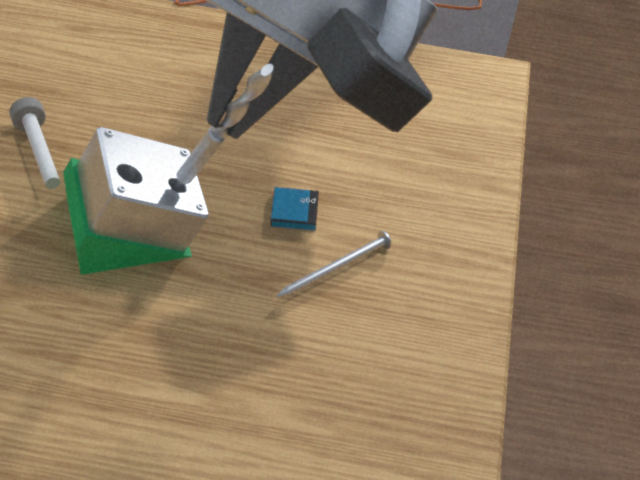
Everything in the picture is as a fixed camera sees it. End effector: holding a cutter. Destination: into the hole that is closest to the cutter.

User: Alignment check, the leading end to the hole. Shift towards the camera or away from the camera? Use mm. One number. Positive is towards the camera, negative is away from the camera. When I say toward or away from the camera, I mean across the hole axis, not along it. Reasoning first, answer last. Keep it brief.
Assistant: Leading end at (183, 177), hole at (177, 185)
Gap along the axis ≈ 6.4 mm
Pushed straight in, it lands at (178, 186)
Its miss has a component of 0.6 px towards the camera
Scale that way ≈ 1.1 px/mm
Offset = 0.6 / 1.1 = 0.5 mm
=> -0.5
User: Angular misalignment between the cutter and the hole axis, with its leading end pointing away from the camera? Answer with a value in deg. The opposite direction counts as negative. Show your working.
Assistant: If it were straight, the cutter would be seen about 56° from end-on
It's seen about 38° from end-on
Its rear end leans 56 - 38 = 18° towards the camera, so its leading end points away from the camera
=> 18
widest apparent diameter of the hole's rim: 20 px
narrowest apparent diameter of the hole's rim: 11 px
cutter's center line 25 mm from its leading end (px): (202, 152)
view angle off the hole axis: 56 deg
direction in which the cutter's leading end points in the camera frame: [-0.48, 0.44, 0.76]
